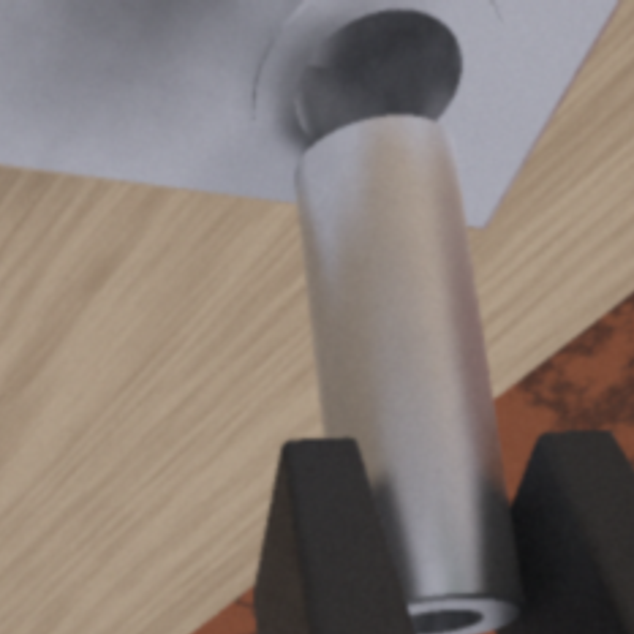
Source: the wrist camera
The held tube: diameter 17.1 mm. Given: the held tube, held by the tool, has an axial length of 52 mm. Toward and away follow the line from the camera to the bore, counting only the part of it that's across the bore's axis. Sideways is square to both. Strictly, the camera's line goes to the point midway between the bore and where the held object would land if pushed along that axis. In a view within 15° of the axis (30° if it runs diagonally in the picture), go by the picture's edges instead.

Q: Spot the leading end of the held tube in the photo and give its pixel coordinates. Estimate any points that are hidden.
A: (373, 166)
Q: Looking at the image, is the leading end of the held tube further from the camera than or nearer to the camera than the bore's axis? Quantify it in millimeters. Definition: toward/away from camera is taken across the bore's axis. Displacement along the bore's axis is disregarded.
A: further, 4.3 mm
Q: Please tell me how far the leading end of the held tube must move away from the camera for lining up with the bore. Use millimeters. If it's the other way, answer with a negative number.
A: -4.3
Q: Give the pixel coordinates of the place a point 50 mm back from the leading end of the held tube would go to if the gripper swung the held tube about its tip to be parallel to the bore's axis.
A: (479, 531)
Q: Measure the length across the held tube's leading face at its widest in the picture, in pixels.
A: 165 px
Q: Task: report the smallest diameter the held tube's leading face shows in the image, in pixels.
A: 88 px
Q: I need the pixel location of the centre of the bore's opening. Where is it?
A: (378, 86)
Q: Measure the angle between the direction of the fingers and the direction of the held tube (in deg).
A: 26 degrees
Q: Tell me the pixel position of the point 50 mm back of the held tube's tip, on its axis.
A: (431, 606)
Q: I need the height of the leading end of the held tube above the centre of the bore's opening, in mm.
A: 6.7 mm
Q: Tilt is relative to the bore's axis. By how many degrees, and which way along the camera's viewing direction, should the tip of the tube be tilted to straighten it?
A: 16° away from the camera
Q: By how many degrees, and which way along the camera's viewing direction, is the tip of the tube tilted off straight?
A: 16° toward the camera
